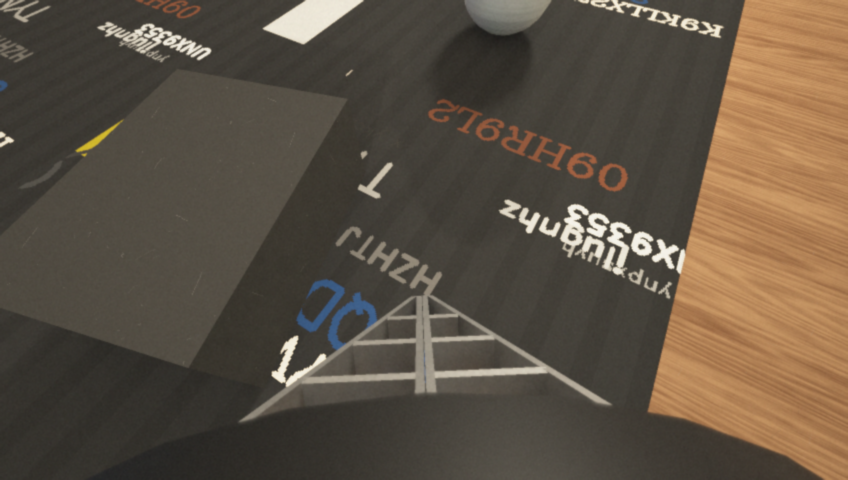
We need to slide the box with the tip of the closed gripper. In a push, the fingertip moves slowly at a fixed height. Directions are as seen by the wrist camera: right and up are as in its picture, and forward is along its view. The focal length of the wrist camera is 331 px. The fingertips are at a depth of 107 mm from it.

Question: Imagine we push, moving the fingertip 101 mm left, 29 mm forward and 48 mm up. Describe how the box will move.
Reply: It slides along with almost no turn.
